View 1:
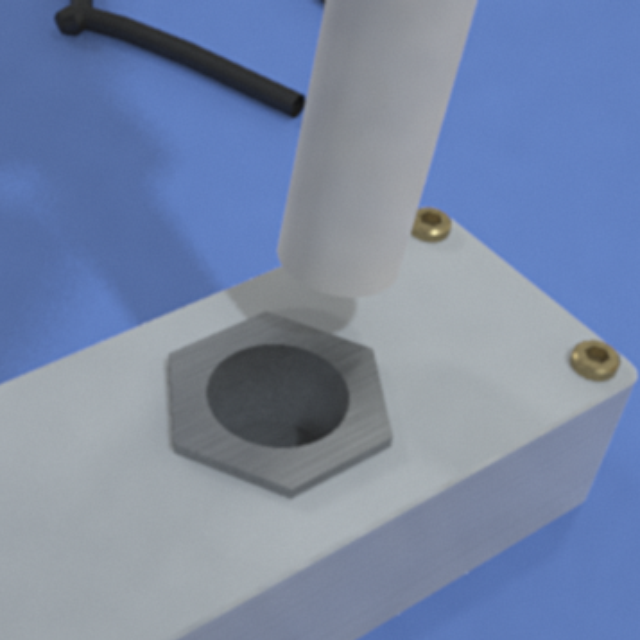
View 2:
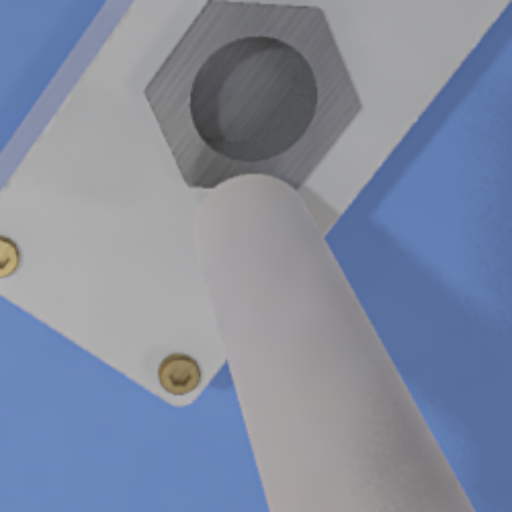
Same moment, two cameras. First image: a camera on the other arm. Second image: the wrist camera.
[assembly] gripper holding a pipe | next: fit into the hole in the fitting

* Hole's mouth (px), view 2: (253, 99)
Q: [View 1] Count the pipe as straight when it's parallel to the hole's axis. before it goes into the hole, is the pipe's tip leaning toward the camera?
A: yes
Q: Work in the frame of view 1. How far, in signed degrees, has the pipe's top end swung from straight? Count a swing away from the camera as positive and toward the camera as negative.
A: +4.7°
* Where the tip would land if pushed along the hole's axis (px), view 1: (330, 317)
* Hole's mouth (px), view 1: (278, 393)
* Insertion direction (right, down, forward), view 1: [-0.05, 0.67, 0.74]
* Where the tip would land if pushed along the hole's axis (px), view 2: (236, 209)
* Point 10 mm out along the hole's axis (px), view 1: (283, 339)
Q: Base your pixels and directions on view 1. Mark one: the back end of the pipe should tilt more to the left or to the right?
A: left
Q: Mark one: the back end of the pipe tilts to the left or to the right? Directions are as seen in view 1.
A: right
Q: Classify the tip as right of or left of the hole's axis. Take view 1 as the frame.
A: Right
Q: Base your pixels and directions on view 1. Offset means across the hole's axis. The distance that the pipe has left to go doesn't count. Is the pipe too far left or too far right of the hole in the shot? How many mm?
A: Right, 5.9 mm
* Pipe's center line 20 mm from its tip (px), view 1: (369, 128)
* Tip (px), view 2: (250, 228)
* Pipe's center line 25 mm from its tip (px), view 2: (279, 297)
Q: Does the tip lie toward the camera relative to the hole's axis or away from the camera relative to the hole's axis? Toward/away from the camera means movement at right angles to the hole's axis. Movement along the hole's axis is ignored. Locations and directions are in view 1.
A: Away
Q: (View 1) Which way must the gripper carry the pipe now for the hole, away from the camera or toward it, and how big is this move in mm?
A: Toward the camera, 16.5 mm.
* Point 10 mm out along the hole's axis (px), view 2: (268, 111)
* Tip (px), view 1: (338, 258)
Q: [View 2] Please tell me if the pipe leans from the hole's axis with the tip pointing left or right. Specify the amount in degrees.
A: 3.4° right
